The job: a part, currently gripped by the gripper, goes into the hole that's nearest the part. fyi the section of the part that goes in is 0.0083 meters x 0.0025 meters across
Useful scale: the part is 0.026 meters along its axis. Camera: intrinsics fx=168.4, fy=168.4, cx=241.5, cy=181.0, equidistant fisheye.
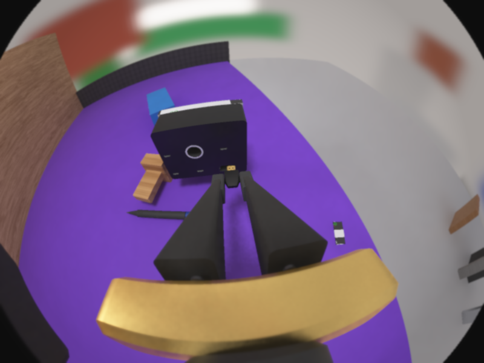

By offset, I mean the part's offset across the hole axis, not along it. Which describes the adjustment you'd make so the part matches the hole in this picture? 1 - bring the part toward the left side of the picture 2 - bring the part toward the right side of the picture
1
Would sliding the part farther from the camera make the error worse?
No
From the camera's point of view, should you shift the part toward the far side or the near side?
The far side
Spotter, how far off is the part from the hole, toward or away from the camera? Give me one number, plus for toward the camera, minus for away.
+4.3 mm
